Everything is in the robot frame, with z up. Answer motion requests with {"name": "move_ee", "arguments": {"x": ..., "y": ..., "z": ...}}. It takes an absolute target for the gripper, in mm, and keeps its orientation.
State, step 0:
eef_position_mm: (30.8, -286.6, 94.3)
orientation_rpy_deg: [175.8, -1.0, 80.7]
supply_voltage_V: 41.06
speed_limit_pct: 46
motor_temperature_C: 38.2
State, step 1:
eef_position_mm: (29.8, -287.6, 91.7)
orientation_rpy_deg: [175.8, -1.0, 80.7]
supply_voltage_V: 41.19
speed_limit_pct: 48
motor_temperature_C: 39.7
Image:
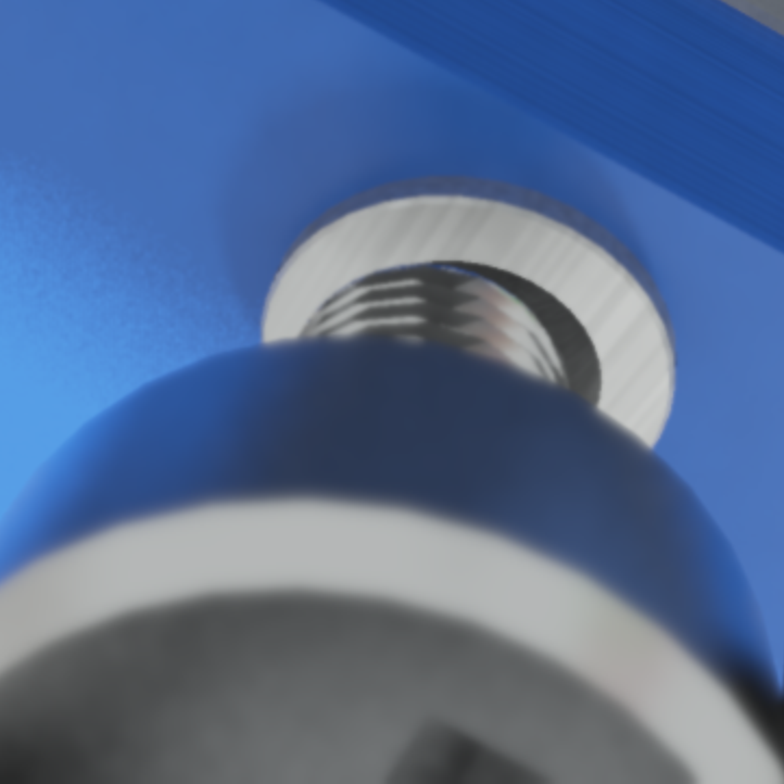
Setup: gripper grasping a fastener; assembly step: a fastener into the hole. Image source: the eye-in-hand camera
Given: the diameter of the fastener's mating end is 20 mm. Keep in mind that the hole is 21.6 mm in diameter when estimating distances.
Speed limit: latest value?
48%
